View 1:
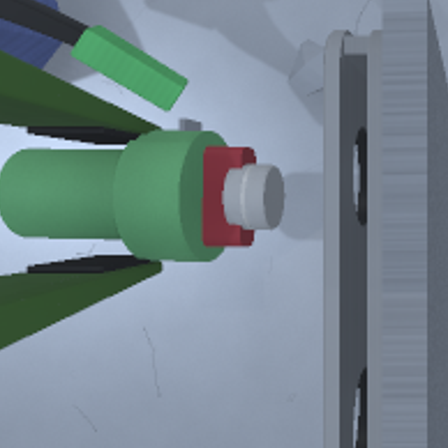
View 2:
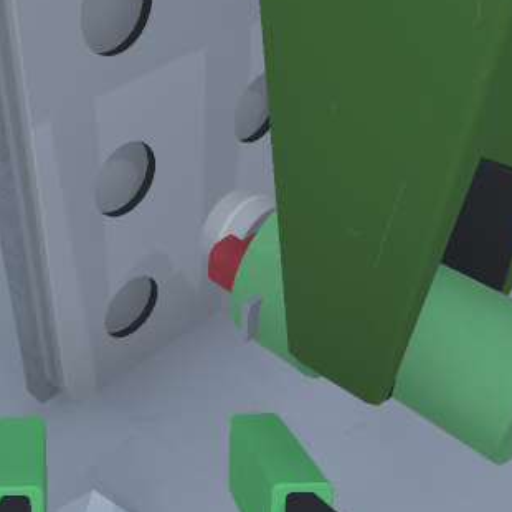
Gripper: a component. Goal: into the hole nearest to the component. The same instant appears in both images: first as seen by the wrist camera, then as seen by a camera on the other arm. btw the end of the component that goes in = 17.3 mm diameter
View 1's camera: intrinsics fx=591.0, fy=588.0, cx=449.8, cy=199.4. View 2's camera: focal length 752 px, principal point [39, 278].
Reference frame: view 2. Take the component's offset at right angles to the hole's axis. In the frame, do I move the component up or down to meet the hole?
down
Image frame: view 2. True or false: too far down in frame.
False
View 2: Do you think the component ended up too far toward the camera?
No
